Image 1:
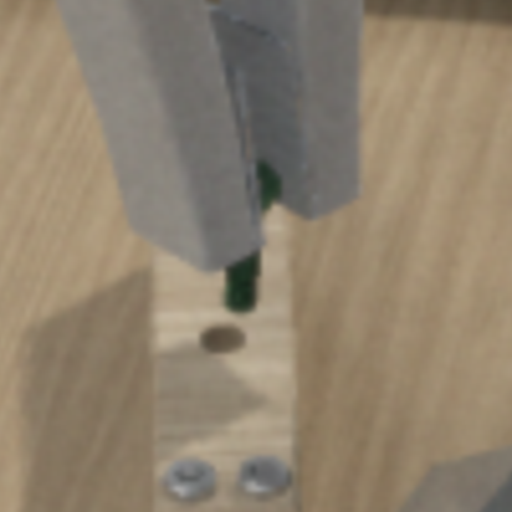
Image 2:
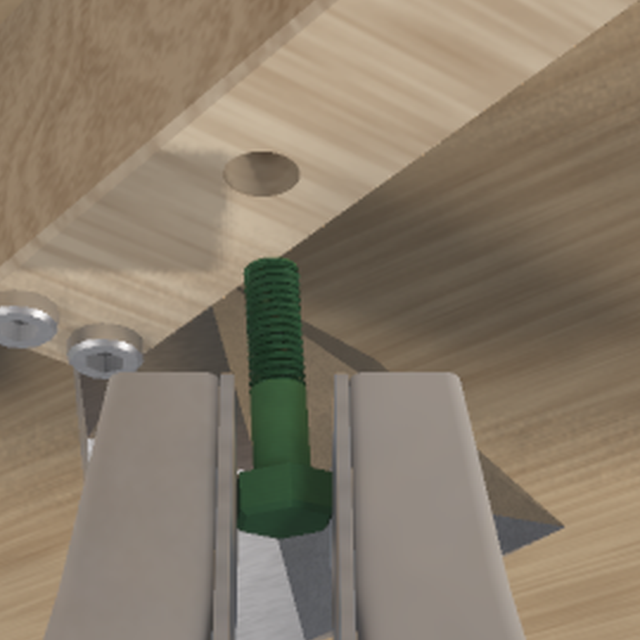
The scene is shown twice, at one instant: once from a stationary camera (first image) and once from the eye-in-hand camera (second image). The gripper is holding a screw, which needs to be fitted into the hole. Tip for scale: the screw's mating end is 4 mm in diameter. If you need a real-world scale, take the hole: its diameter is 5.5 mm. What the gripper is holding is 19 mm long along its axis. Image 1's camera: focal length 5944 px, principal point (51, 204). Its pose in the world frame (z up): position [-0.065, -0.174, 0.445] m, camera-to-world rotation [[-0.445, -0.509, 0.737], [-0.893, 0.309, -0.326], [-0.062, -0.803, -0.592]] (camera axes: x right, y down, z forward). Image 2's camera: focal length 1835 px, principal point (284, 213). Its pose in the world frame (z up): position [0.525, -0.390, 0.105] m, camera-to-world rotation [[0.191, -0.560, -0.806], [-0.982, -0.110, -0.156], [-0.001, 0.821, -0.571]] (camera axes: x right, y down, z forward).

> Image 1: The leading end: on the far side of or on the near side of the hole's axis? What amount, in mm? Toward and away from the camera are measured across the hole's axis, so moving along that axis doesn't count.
1.8 mm to the near side
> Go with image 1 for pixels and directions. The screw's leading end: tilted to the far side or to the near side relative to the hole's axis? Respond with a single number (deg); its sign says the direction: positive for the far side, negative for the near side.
3
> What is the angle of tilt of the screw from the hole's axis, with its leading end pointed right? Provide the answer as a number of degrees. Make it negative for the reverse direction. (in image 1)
-6
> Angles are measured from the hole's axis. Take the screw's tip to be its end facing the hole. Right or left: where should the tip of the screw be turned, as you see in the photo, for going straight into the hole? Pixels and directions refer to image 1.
right
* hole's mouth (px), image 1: (222, 339)
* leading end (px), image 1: (239, 304)
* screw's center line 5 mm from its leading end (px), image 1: (242, 270)
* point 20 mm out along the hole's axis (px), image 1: (214, 199)
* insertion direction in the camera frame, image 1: [0.06, 0.80, 0.59]
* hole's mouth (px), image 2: (261, 174)
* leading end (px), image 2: (271, 268)
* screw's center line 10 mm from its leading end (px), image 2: (278, 399)
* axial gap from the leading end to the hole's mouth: 6.2 mm
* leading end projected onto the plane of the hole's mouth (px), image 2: (271, 196)
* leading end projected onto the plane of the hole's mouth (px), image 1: (242, 347)
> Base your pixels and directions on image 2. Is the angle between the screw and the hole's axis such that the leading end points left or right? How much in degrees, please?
3° left
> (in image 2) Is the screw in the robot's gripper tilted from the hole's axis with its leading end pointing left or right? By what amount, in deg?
3° left
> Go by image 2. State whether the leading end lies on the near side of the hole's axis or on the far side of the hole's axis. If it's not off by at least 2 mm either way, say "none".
far side
